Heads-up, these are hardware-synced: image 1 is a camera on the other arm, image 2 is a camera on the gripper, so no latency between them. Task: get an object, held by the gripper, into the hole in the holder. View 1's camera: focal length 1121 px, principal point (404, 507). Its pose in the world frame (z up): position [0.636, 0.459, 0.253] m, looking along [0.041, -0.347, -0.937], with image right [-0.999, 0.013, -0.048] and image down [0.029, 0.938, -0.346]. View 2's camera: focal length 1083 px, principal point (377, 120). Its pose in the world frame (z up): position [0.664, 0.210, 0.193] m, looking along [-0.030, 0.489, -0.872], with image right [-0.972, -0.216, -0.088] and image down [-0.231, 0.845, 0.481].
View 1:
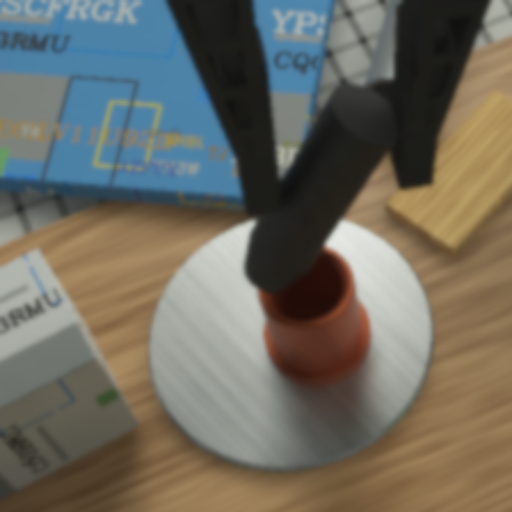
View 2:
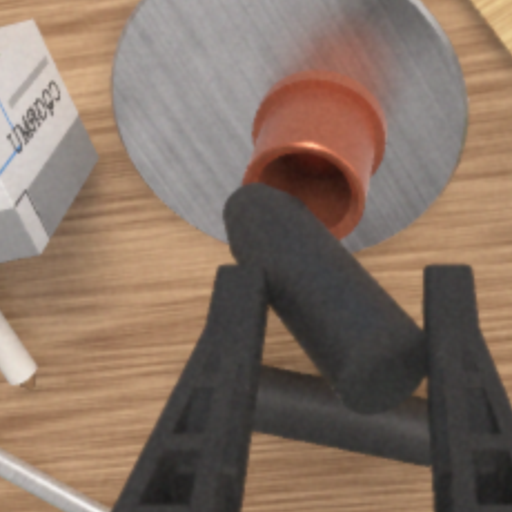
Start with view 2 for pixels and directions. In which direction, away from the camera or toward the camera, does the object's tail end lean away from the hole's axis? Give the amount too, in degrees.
toward, 14°

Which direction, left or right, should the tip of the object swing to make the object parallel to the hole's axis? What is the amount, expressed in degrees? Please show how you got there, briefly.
Tip at (250, 209)
50 mm back along its center line: (384, 367)
If it were straight, that would be at (181, 409)
The difference has a component of 182.9 px right
At about 7.16 px/mm, that's 182.9 / 7.16 = 25.5 mm
Its tail end leans asin(25.5 / 50) = 31° that way, so its tip points left
Answer: right, 31°
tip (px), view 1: (264, 274)
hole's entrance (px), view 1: (305, 284)
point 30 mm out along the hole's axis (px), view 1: (286, 206)
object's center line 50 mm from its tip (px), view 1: (365, 114)
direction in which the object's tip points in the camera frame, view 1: [-0.48, 0.46, 0.75]
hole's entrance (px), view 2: (302, 197)
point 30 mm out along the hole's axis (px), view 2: (274, 300)
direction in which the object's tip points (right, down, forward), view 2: [-0.47, -0.38, 0.79]
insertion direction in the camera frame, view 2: [0.09, -0.48, 0.87]
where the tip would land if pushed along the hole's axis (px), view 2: (256, 190)
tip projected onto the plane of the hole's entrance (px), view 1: (268, 288)

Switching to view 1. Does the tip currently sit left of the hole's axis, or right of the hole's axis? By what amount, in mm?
left, 8.4 mm
